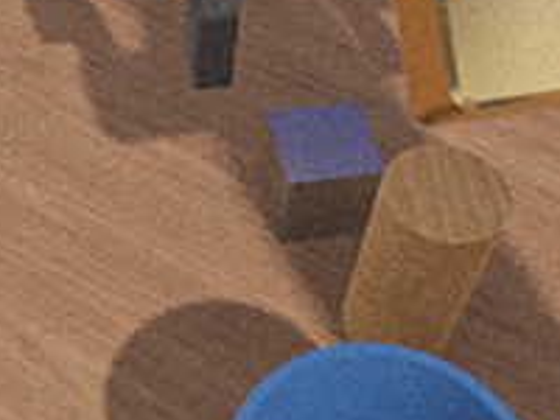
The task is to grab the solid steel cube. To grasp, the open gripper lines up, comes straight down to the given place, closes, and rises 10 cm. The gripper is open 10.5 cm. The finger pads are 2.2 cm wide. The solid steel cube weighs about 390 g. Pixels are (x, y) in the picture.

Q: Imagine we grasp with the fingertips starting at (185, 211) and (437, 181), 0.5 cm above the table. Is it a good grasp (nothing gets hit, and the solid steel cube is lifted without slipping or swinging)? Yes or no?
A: Yes
